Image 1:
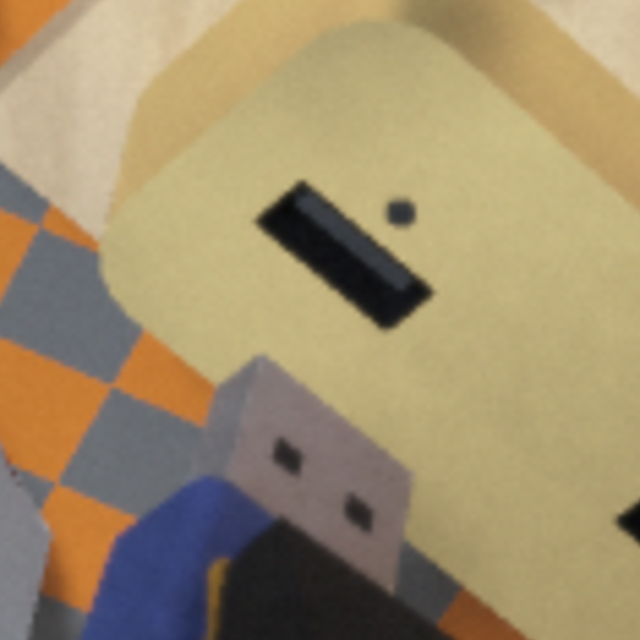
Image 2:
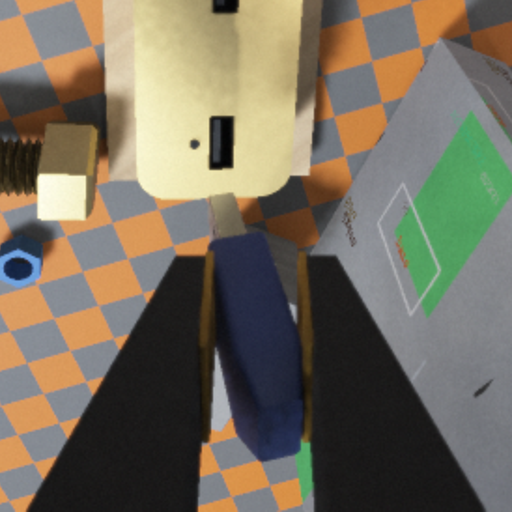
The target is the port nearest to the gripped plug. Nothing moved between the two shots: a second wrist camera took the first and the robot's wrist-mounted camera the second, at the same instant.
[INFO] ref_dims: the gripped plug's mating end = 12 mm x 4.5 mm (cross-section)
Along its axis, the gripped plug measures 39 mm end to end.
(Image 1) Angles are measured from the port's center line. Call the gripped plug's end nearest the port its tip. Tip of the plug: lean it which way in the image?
Left

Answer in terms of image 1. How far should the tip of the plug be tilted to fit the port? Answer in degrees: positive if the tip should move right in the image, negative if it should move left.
-7°

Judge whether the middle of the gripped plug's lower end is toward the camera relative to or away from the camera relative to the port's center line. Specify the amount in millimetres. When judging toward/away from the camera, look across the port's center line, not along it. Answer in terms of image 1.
2 mm toward

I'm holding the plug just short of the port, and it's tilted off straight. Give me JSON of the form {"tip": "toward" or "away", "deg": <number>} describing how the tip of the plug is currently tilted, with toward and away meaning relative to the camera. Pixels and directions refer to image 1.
{"tip": "toward", "deg": 5}

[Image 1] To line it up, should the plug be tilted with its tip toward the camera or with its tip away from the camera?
Tilt it 5° with its tip away from the camera.

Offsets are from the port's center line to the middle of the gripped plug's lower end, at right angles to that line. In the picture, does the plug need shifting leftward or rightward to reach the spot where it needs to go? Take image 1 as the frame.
It needs shifting rightward.

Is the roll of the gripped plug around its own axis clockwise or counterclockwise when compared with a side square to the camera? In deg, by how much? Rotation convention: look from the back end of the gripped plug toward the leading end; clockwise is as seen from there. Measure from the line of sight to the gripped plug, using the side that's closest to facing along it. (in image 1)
31° clockwise
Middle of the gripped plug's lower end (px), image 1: (315, 430)
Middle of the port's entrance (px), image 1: (345, 257)
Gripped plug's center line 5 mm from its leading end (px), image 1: (299, 494)
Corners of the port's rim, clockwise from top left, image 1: (251, 221), (302, 178), (437, 292), (386, 333)
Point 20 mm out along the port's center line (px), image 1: (328, 465)
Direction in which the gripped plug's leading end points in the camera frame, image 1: [0.20, -0.45, 0.87]
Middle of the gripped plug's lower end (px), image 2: (221, 220)
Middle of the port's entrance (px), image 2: (221, 143)
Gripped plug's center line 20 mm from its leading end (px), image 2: (247, 314)
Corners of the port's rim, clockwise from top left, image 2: (209, 116), (235, 115), (233, 169), (208, 169)
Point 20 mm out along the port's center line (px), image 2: (228, 212)
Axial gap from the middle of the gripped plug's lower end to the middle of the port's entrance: 20 mm
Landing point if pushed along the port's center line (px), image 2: (215, 152)
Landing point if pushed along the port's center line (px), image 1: (333, 229)
